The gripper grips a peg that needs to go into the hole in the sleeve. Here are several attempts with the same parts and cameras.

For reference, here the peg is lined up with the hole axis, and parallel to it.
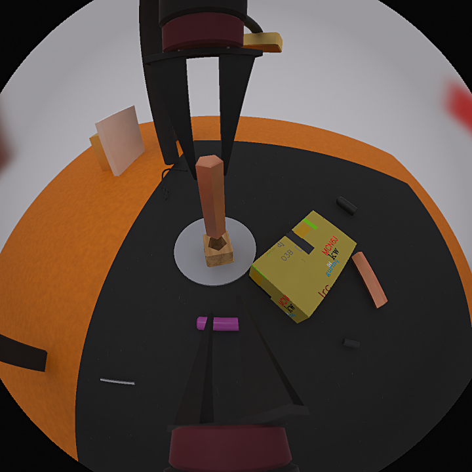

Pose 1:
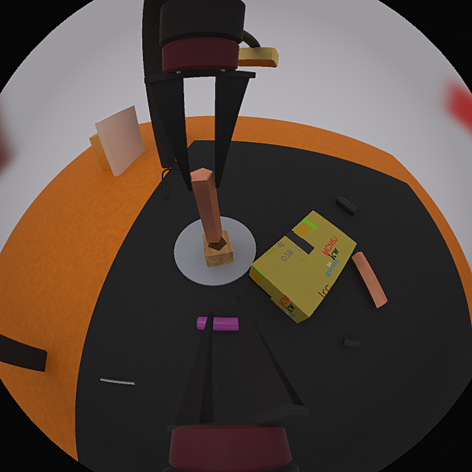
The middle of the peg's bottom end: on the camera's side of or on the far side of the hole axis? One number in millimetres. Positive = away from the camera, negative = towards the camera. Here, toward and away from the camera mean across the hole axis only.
+6
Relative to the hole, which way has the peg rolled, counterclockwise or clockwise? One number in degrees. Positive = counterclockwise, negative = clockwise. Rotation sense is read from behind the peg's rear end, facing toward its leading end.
+22
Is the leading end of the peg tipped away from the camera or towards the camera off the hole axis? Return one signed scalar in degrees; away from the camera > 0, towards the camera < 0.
0
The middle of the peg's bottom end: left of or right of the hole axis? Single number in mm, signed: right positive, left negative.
-4
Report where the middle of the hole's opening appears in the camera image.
(217, 242)
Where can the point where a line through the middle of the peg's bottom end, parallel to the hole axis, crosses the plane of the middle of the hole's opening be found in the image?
(214, 239)

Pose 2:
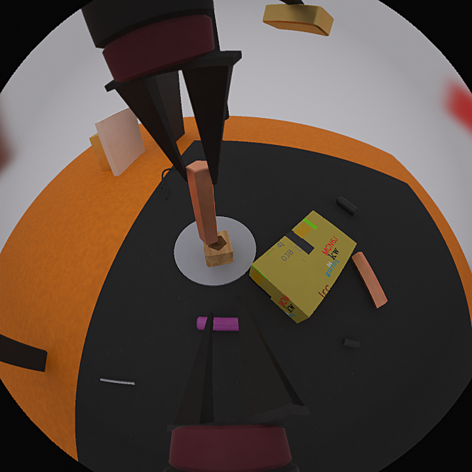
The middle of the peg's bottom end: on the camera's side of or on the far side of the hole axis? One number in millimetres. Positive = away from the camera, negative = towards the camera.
-6
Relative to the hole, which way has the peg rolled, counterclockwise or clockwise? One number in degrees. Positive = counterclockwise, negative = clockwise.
-26
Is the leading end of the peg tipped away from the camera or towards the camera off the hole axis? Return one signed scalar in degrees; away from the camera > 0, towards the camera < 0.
-4
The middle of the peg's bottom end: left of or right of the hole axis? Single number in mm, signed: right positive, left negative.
-10
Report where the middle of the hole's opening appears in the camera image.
(217, 242)
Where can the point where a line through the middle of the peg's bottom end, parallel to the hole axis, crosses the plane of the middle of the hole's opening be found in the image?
(211, 246)

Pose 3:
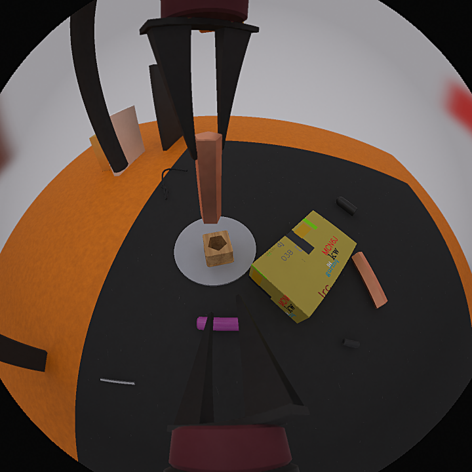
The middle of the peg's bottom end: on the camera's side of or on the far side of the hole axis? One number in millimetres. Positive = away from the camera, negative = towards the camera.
+4
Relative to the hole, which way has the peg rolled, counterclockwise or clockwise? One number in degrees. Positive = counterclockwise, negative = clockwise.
+25
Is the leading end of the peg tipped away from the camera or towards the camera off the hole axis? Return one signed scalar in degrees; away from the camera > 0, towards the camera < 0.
+1
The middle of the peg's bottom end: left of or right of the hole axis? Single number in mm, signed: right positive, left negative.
-4
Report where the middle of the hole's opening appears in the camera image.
(217, 242)
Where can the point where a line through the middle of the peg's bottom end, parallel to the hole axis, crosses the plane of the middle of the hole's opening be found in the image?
(214, 240)

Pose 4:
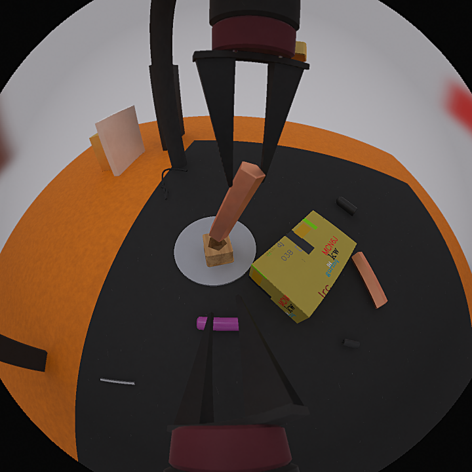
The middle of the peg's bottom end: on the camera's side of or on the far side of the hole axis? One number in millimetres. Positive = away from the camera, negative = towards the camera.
-5
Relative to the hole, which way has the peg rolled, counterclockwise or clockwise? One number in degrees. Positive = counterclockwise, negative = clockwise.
-3
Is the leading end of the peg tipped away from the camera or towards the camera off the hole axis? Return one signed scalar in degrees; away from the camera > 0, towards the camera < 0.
+4
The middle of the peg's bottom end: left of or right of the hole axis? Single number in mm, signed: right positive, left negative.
+2
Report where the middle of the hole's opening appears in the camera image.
(217, 242)
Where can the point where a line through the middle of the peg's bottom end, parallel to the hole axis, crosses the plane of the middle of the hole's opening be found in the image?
(218, 245)

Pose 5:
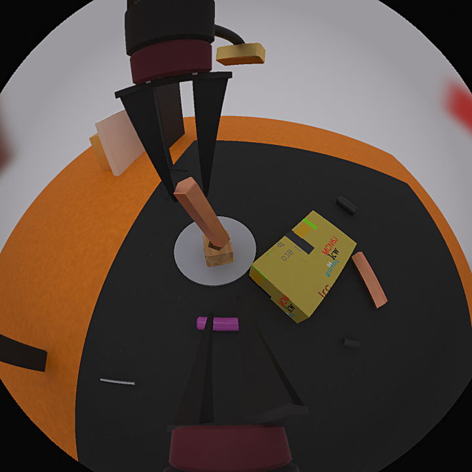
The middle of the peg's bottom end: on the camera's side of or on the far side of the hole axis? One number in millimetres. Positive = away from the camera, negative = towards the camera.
-3
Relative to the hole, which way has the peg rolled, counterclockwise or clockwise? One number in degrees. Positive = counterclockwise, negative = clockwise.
0
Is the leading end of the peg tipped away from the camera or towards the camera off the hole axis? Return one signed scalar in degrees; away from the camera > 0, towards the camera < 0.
+2
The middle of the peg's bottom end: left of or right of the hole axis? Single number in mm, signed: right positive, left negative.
+7
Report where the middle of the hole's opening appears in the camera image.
(217, 242)
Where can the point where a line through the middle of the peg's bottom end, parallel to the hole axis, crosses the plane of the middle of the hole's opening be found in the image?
(221, 243)

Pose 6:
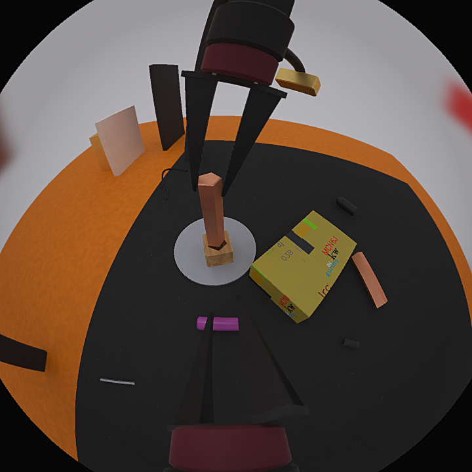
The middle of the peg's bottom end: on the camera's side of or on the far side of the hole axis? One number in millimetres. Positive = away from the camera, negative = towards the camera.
+3
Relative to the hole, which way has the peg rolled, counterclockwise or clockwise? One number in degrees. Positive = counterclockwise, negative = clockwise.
+14
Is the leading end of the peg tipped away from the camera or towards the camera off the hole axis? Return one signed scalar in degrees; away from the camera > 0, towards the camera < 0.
0
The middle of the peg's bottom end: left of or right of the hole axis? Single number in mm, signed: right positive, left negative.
-2
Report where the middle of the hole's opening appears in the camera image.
(217, 242)
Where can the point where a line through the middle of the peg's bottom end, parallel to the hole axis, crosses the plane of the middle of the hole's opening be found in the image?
(215, 241)

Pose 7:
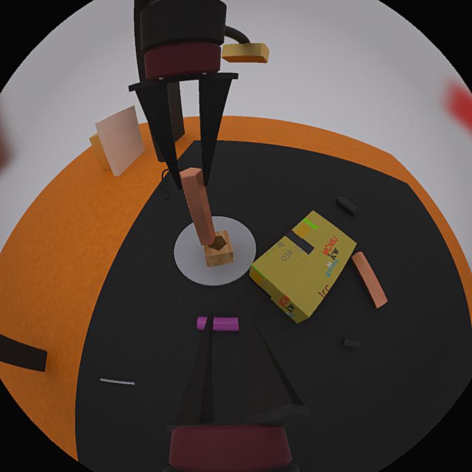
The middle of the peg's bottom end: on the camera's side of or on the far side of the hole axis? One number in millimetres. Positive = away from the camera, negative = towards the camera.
+3
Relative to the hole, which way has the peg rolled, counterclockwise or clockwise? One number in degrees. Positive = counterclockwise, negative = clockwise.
+28
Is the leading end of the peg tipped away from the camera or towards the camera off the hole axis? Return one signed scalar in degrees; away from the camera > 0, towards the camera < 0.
-7
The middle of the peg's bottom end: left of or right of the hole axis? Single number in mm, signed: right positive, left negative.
-15
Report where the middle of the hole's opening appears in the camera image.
(217, 242)
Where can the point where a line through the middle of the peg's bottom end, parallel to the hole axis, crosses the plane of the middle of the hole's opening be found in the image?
(207, 242)
